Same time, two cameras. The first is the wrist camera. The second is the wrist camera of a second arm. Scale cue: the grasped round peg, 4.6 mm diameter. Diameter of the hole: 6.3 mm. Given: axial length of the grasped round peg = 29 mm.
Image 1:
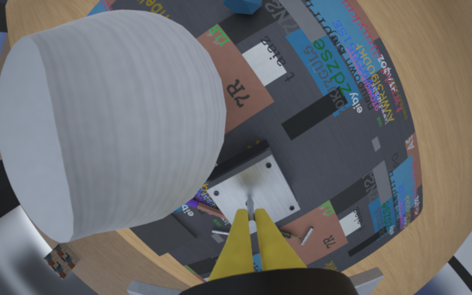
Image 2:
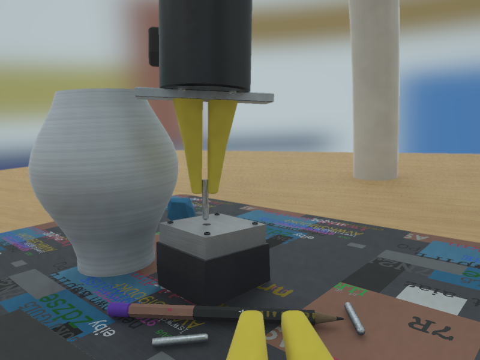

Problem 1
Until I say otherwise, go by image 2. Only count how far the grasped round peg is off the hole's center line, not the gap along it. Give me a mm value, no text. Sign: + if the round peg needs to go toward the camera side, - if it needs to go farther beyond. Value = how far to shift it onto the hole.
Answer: 4.3
